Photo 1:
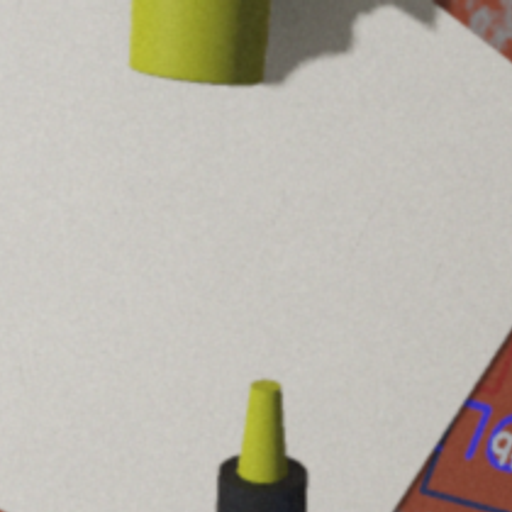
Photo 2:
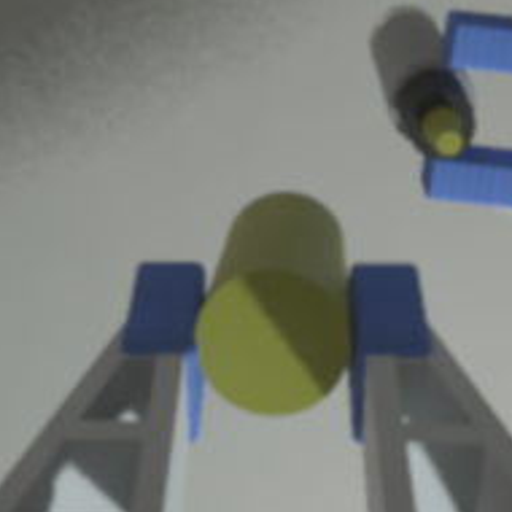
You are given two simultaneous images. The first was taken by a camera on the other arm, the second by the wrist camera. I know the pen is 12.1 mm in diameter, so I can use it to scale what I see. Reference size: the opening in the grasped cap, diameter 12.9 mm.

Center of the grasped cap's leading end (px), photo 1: [196, 75]
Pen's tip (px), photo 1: [265, 385]
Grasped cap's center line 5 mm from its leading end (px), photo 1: [199, 27]
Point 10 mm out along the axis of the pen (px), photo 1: [268, 298]
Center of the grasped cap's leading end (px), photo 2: [285, 250]
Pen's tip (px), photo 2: [449, 143]
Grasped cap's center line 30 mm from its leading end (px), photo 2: [275, 319]
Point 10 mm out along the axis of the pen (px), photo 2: [457, 161]
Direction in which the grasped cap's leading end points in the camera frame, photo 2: [0.07, -0.34, 0.94]
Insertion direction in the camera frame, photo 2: [0.05, -0.41, 0.91]
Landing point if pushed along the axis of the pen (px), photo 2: [288, 188]
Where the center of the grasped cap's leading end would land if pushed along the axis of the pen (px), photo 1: [197, 316]
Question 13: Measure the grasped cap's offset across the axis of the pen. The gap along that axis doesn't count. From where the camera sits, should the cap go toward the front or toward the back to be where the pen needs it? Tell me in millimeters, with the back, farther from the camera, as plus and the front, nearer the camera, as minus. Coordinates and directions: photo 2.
-2 mm
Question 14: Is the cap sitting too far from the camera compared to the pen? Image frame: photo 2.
Yes
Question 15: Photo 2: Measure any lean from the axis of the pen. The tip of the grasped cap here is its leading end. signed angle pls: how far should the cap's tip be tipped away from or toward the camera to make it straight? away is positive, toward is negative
-5°
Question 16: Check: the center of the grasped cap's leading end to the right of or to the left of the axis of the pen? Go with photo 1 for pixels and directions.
Left
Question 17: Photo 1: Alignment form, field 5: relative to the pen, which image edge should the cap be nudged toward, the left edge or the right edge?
Right edge
